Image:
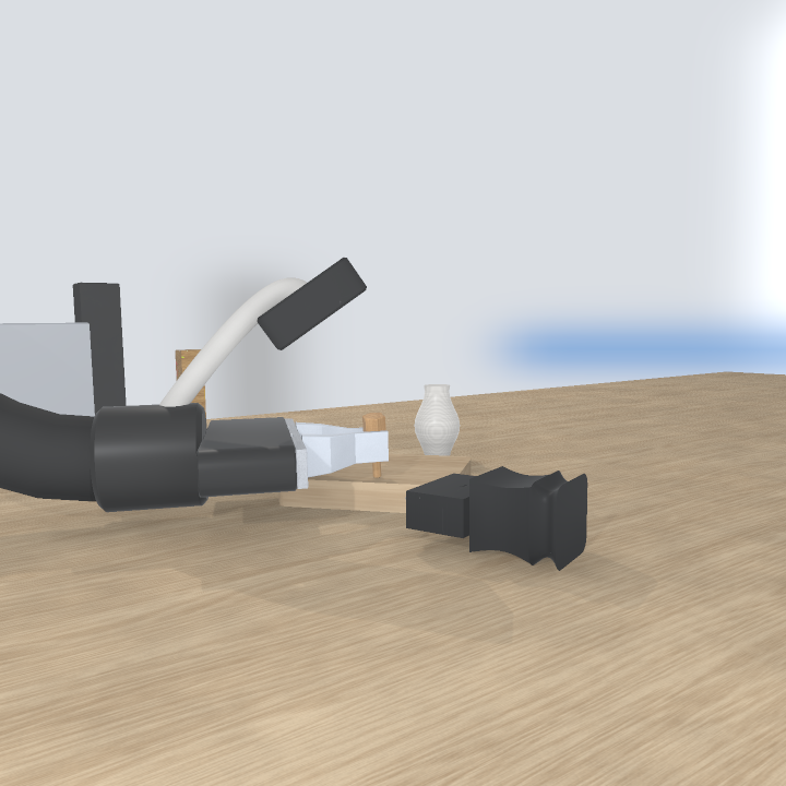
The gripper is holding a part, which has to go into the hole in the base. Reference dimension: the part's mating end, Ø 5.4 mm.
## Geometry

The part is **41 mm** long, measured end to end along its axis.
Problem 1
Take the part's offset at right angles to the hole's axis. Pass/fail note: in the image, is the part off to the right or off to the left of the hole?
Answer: Off to the left
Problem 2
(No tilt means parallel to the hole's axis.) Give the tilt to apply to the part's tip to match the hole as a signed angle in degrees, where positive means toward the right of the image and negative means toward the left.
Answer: -2°
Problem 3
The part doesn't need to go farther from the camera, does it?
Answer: Yes, it does.
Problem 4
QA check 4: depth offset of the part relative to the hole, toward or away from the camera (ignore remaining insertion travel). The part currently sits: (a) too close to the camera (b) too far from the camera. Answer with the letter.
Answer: a
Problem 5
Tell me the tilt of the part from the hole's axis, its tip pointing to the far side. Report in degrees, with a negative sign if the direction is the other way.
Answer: 11
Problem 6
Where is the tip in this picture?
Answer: [377, 476]
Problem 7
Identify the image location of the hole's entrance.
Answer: [382, 465]
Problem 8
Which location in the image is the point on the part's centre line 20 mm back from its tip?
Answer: [375, 446]
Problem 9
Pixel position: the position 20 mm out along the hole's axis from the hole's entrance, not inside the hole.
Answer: [381, 436]
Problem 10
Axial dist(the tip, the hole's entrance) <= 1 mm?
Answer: Yes
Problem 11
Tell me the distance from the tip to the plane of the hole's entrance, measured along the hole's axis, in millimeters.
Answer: 1
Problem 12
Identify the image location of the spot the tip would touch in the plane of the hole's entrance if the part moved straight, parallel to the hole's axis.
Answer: [377, 477]
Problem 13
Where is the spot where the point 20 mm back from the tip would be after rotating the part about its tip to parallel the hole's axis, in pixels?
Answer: [376, 445]
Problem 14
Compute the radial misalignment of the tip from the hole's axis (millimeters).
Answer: 37
